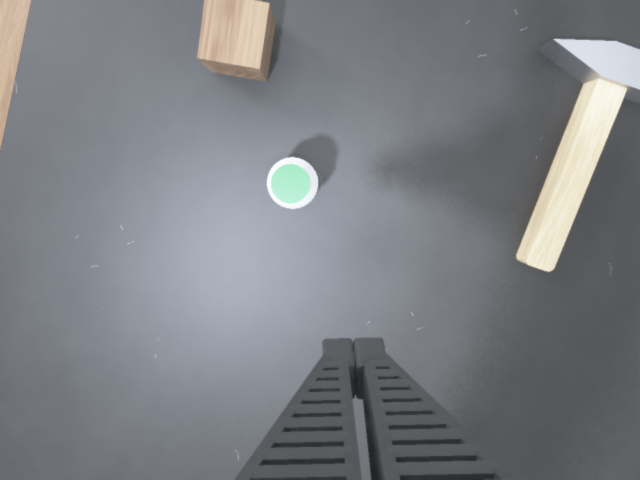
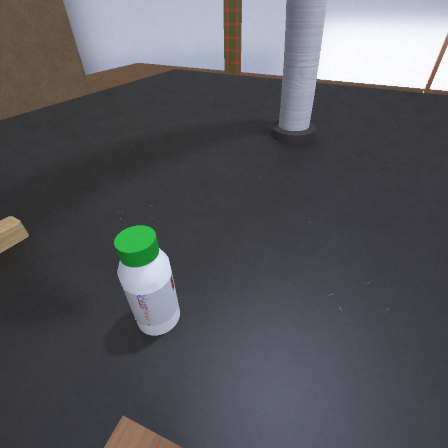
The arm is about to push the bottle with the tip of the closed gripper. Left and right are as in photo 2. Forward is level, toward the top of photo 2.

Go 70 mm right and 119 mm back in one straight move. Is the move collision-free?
Yes.
